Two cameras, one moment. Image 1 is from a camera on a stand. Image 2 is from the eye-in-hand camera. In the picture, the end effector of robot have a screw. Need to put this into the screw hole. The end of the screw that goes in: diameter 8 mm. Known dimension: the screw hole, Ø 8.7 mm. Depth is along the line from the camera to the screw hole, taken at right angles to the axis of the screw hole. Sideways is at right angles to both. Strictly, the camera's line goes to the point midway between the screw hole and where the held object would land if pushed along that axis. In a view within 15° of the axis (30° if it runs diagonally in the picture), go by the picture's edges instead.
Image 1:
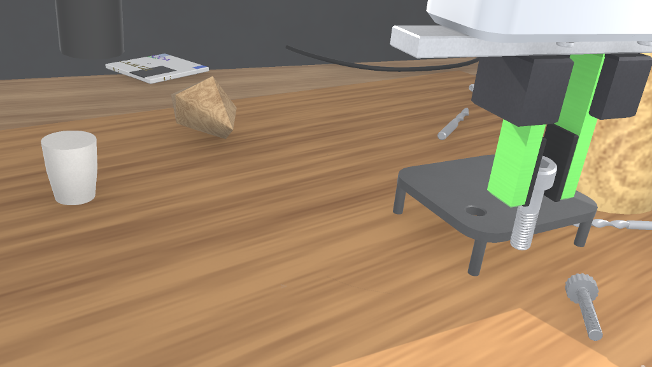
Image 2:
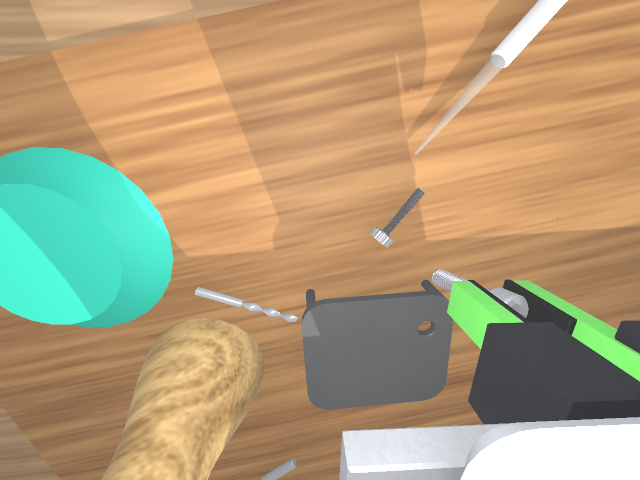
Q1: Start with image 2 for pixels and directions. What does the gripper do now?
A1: Tilt the screw's tail end 12° to the left, pivoting on its leading end. Shift the screw 21.1 mm to the left and 21.2 mm away from the viewer. Then slide it straight in.
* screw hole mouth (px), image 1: (475, 210)
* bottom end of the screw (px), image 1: (520, 244)
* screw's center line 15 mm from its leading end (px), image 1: (527, 214)
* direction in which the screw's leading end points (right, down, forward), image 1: [0.02, 0.80, 0.60]
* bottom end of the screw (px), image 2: (438, 276)
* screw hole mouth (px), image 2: (426, 328)
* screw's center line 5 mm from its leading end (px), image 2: (446, 280)
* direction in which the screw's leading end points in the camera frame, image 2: [-0.22, -0.18, 0.96]
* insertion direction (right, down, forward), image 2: [-0.06, -0.31, 0.95]
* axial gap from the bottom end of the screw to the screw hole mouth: 0.9 mm
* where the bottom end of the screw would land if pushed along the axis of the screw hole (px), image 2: (437, 275)
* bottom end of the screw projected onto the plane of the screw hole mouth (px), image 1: (519, 245)
